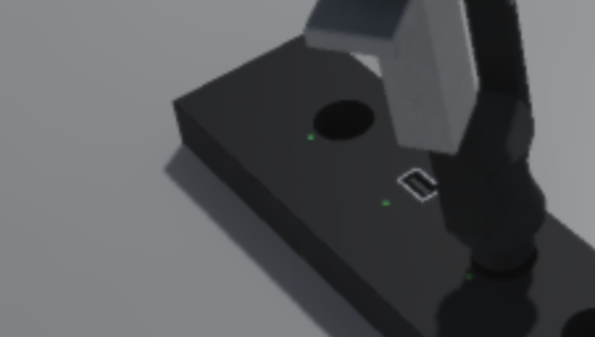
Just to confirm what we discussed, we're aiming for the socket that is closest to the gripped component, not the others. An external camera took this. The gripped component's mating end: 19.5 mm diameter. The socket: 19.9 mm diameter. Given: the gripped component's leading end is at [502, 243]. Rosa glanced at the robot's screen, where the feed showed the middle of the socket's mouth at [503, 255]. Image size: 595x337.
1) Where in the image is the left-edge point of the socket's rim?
[469, 258]
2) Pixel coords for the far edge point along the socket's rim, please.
[501, 231]
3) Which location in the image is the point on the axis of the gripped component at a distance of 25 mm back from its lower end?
[492, 190]
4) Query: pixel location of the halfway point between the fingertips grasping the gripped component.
[490, 170]
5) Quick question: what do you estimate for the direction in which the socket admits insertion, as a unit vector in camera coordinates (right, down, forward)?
[0.06, 0.78, 0.62]
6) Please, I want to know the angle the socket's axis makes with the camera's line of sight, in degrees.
44°
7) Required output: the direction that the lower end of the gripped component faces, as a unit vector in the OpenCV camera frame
[0.10, 0.67, 0.74]
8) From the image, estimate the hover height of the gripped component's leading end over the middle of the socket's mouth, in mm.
6.9 mm
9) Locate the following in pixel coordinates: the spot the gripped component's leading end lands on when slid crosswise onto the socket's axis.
[502, 238]
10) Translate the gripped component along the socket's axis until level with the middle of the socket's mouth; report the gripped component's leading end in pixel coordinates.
[504, 260]
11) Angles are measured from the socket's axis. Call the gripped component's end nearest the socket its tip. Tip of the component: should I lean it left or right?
Left.
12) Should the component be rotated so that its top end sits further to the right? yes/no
yes
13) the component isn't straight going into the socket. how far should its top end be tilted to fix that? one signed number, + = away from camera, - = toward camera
+9°
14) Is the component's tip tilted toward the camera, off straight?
No.
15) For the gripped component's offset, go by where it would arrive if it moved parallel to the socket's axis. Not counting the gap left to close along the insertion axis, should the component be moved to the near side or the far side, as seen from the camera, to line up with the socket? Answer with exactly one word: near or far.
far
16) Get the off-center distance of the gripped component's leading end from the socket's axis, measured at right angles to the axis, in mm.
2.0 mm
